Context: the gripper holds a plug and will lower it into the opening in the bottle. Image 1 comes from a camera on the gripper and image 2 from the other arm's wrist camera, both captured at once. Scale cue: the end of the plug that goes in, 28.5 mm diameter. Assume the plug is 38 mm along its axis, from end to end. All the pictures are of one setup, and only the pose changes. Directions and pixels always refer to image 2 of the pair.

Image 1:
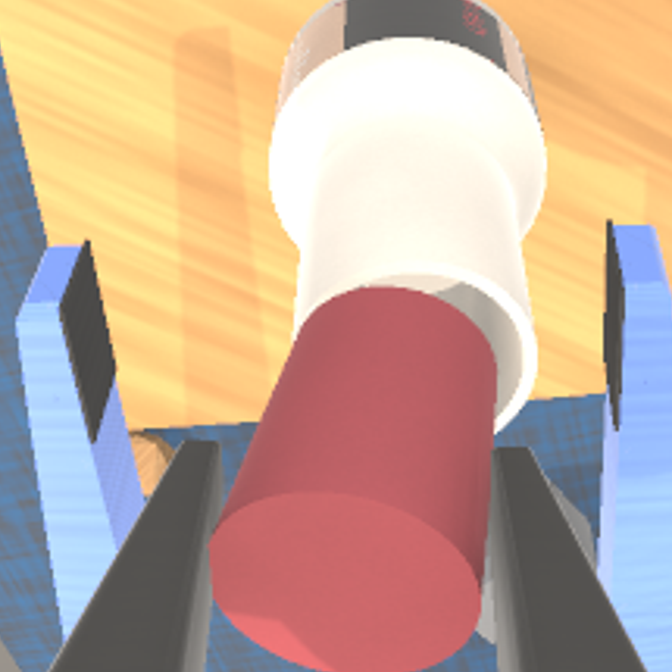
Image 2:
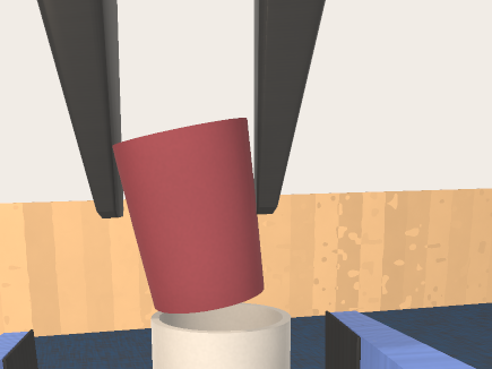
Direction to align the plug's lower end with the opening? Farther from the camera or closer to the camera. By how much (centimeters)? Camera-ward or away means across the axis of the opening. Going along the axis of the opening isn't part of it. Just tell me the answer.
closer, 0.25 cm
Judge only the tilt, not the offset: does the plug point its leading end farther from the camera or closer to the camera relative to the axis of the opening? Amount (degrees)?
farther, 3.3 degrees
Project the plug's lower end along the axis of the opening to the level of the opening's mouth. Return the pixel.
[208, 313]
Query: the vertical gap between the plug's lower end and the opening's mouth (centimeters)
0.43 cm

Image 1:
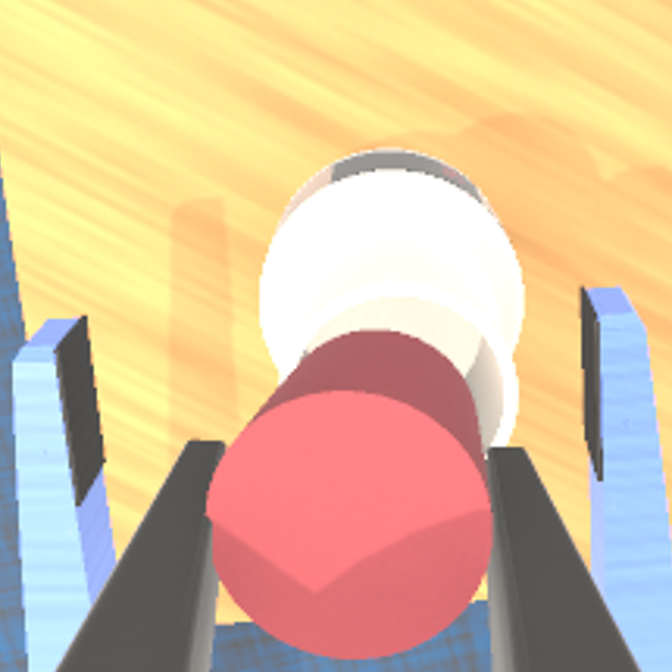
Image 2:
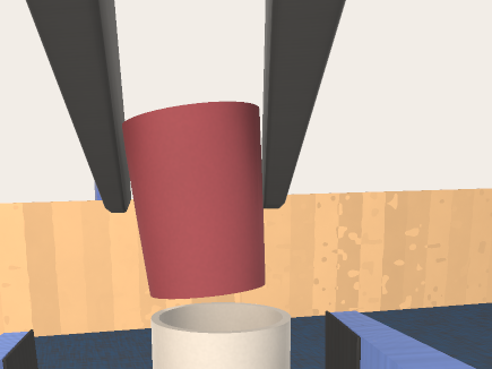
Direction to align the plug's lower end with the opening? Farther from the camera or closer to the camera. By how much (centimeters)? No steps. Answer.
farther, 0.17 cm
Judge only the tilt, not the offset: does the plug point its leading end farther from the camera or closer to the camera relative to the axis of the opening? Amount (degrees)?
closer, 2.7 degrees
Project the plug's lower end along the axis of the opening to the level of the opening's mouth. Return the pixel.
[207, 317]
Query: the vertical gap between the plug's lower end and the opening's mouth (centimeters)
0.67 cm

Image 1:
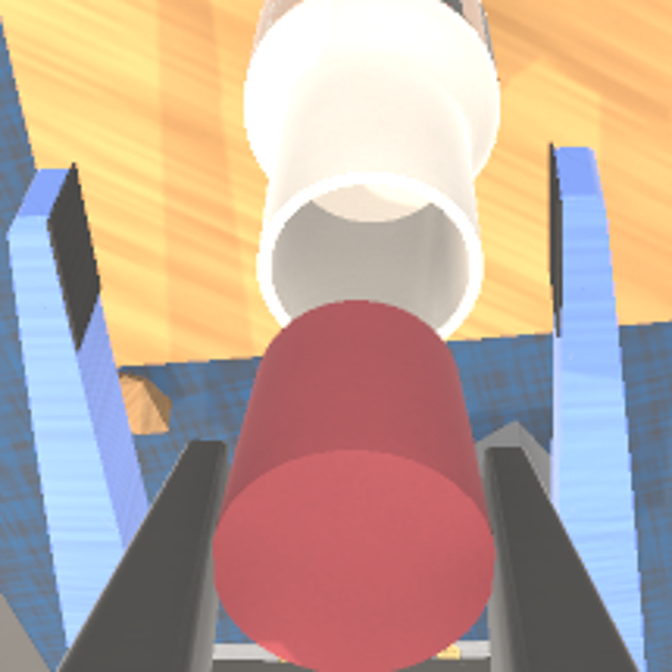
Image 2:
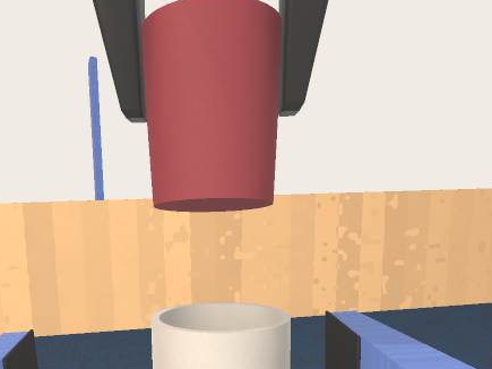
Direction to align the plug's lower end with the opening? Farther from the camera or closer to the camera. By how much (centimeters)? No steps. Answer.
farther, 0.20 cm
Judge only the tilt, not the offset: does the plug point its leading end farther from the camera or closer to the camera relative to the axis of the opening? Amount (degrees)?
closer, 7.7 degrees
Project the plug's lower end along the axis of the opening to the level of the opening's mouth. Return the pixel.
[214, 317]
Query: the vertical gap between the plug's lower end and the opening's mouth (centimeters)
2.54 cm
